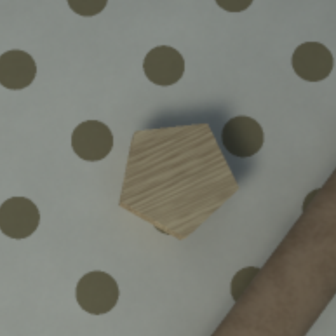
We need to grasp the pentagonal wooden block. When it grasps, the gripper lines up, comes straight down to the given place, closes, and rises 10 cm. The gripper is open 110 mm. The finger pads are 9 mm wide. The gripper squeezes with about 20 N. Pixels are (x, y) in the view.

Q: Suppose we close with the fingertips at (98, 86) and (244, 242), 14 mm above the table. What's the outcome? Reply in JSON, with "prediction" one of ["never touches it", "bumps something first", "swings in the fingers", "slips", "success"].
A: {"prediction": "success"}
